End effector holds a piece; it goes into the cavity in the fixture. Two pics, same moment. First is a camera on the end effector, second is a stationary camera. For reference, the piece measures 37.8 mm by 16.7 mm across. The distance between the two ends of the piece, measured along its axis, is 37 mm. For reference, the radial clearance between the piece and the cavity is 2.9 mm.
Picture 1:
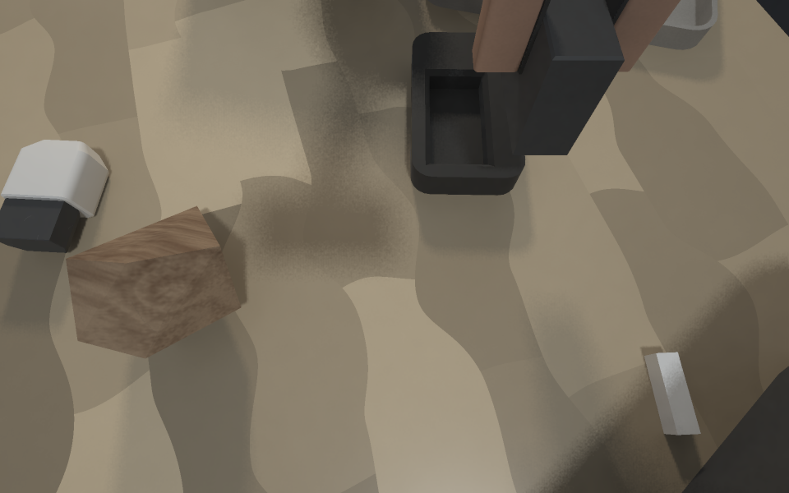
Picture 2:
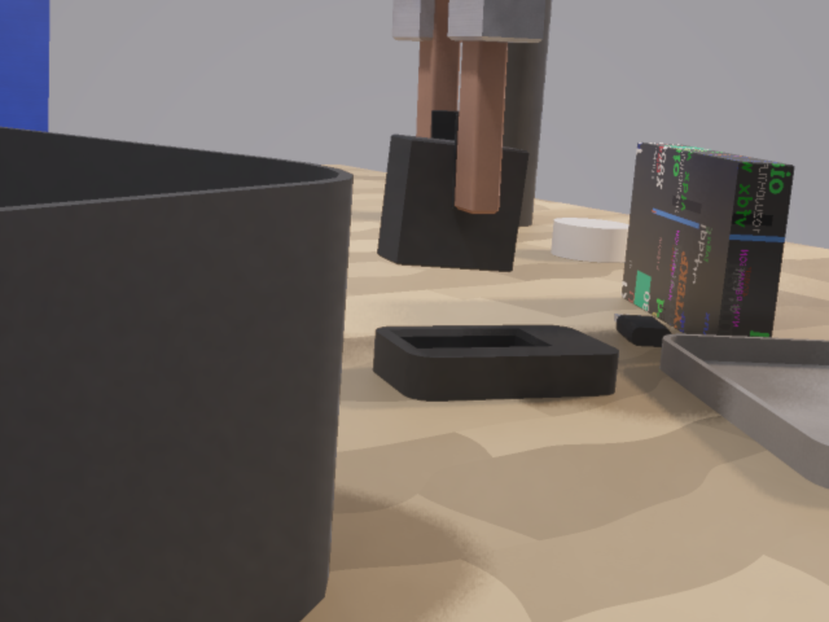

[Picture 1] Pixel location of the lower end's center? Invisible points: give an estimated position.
(530,109)

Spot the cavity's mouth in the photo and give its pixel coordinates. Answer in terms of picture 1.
(457,115)

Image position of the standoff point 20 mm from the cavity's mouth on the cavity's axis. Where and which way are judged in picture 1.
(465,78)

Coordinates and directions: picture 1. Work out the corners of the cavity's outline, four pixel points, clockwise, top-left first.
(429,72), (482,73), (489,161), (430,160)

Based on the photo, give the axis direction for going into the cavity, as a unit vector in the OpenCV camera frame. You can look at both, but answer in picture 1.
[0.00, 0.36, 0.93]

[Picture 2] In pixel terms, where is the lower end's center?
(444,264)

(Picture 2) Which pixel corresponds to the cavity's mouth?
(470,337)

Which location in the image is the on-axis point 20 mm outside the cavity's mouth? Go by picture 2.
(475,277)

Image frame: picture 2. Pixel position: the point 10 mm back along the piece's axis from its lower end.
(448,231)

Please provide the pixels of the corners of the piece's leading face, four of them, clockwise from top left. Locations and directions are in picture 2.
(379,256), (487,263), (509,272), (397,265)

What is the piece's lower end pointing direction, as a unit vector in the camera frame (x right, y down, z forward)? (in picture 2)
[-0.12, 0.98, 0.18]

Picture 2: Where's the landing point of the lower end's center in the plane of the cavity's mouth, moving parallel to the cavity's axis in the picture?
(437,352)

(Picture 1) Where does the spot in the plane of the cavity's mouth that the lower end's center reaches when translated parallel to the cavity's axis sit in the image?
(509,156)

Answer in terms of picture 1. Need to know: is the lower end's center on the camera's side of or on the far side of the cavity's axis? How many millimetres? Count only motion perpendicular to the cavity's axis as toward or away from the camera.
12.6 mm to the camera's side

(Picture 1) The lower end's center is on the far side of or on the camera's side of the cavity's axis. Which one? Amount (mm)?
12.6 mm to the camera's side

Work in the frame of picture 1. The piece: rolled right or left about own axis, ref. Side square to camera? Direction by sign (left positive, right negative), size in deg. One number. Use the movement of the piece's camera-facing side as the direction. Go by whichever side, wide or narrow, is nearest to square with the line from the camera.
-24

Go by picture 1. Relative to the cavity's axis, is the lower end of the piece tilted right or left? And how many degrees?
1 deg right

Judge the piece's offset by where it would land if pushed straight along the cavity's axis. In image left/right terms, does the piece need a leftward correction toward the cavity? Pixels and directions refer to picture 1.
Yes

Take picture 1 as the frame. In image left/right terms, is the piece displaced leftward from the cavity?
No

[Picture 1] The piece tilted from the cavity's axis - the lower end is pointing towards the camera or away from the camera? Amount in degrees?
3 deg towards

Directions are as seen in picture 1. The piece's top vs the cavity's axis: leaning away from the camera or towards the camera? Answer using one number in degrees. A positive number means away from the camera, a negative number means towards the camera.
3
